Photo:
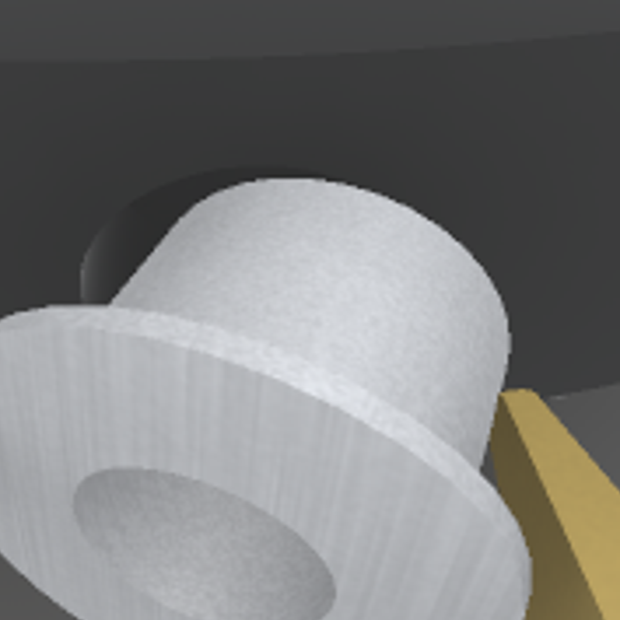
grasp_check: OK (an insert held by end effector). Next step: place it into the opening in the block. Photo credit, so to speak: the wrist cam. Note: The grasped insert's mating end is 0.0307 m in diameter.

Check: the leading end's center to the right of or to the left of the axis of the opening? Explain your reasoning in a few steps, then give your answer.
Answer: Leading end at (324, 329), opening at (249, 292)
Gap along the axis ≈ 8.5 mm
Pushed straight in, it lands at (313, 260)
Its miss has a component of 67.6 px to the right
Scale that way ≈ 11.11 px/mm
Offset = 67.6 / 11.11 = 6.1 mm
Answer: right
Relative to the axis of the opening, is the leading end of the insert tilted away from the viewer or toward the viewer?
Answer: away
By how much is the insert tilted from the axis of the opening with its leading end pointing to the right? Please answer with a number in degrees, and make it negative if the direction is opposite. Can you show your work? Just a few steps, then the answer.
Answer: Leading end at (324, 329)
20 mm back along its center line: (228, 506)
If it were straight, that would be at (355, 532)
The difference has a component of 123.4 px to the left
At about 15.02 px/mm, that's 123.4 / 15.02 = 8.2 mm
Its tail end leans asin(8.2 / 20) = 24° that way, so its leading end points to the right
Answer: 24
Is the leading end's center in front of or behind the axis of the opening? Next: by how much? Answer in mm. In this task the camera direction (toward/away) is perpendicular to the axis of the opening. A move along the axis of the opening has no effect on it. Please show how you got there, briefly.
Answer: Leading end at (324, 329), opening at (249, 292)
Gap along the axis ≈ 8.5 mm
Pushed straight in, it lands at (313, 260)
Its miss has a component of 24.3 px toward the viewer
Scale that way ≈ 7.42 px/mm
Offset = 24.3 / 7.42 = 3.3 mm
Answer: 3.3 mm in front
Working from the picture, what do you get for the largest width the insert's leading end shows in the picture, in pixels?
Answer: 363
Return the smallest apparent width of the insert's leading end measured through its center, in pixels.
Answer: 254
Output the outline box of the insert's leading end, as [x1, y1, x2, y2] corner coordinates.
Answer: [158, 179, 508, 449]
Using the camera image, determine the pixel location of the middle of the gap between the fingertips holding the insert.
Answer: (221, 429)
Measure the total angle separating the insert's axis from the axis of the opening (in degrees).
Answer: 25
